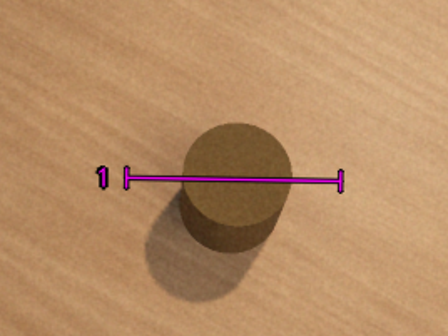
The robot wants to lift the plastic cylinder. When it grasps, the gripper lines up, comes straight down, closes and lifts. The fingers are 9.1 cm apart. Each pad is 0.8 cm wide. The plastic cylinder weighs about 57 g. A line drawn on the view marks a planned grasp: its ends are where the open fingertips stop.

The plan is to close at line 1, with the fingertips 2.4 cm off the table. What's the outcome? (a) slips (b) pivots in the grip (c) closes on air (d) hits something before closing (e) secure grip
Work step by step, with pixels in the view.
Open fingertips: (126, 177) and (340, 181)
Way in: clear.
The fingers overlap it by 1.6 cm from their tips.
Width at the pads: 4.4 cm
Once gripped, the pads press on it about 5° from head-on.
Weight: about 57 g
Center of mass: (233, 190), 0.4 cm horizontally from the middle of where it's gripped
The pads can hold that.
Answer: e
